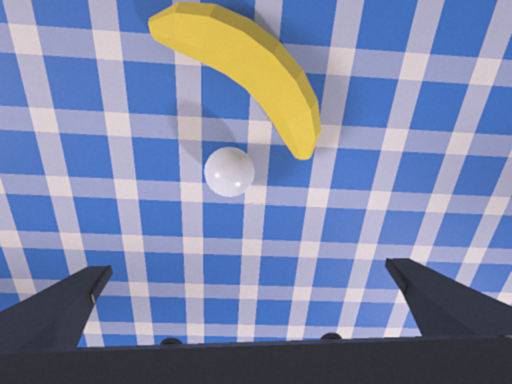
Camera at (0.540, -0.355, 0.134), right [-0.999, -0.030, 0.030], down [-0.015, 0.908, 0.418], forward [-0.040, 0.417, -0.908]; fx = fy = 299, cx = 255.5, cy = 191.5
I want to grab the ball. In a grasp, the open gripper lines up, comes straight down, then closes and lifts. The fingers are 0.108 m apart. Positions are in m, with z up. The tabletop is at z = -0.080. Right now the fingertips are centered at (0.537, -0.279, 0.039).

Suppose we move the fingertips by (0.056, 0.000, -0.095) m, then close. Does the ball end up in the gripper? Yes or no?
No
